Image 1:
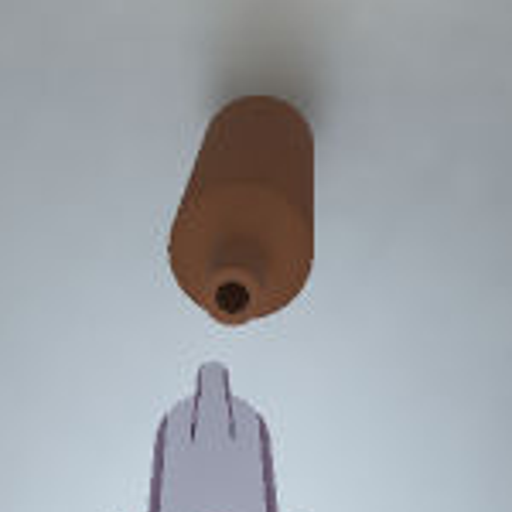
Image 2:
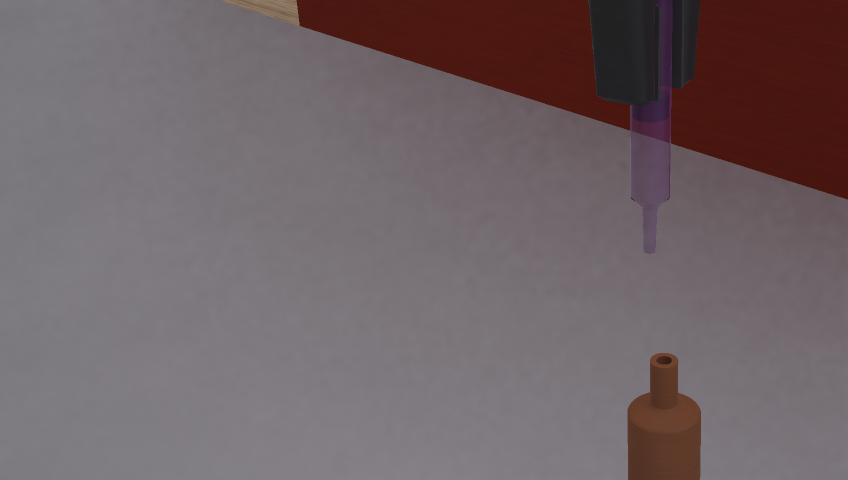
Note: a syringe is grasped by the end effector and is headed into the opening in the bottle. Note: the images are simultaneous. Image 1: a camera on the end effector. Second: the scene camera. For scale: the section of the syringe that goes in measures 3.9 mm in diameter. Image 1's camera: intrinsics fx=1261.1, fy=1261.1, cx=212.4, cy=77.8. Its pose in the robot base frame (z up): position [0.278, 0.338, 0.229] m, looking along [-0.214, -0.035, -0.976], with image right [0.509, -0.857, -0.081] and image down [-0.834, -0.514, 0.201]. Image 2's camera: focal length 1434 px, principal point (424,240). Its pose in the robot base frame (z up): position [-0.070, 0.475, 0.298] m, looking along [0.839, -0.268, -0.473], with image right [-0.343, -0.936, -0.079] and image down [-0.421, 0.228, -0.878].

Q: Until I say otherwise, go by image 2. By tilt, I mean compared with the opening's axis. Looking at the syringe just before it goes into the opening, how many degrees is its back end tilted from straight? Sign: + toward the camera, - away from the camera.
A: -5.1°
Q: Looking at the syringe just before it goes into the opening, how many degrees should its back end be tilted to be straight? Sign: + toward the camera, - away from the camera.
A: +5.1°
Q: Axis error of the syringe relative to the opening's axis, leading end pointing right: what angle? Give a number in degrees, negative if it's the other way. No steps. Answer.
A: -0.6
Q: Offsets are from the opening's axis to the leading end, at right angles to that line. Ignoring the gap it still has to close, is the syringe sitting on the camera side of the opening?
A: No
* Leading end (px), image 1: (212,376)
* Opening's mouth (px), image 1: (232,297)
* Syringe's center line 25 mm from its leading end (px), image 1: (212,500)
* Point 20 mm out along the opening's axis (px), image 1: (220,364)
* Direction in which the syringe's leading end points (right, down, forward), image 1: [0.00, -0.17, 0.99]
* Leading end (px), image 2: (649,251)
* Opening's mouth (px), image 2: (664,360)
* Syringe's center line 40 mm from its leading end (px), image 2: (650,106)
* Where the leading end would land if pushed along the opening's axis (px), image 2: (650,355)
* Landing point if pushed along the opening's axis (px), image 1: (234,263)
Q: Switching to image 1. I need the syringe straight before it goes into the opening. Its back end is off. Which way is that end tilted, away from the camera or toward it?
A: Toward the camera.
